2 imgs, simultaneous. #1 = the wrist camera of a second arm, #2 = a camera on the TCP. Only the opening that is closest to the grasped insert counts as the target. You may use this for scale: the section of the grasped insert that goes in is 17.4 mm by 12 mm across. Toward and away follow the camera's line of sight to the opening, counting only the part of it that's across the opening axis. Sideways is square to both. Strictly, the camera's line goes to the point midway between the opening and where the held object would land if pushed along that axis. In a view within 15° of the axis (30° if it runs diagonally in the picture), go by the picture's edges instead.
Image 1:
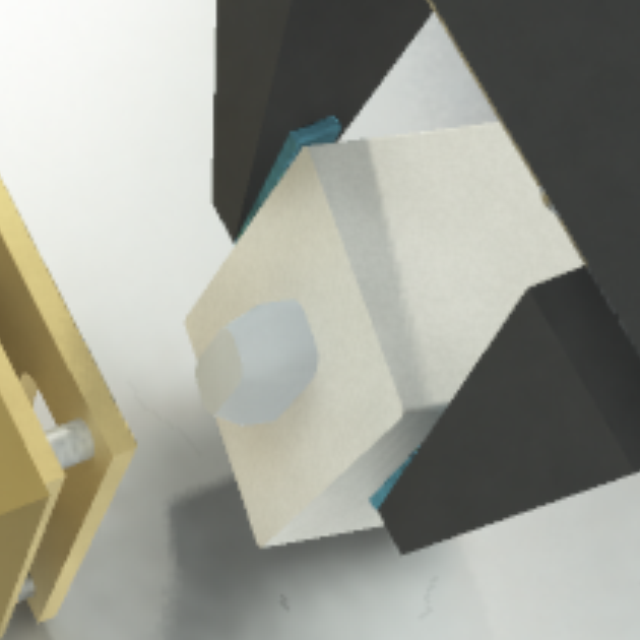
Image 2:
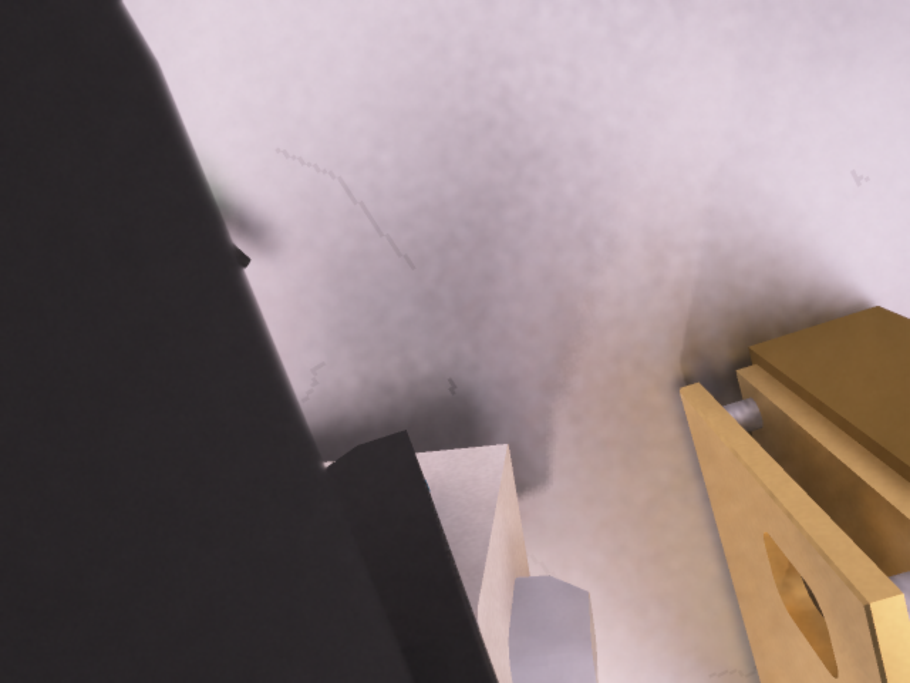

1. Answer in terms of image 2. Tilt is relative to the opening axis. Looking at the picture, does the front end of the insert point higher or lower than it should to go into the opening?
lower

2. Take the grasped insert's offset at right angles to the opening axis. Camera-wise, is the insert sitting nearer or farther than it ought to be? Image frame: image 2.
farther

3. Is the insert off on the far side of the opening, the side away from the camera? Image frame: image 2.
Yes

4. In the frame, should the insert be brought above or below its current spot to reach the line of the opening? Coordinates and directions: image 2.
Below
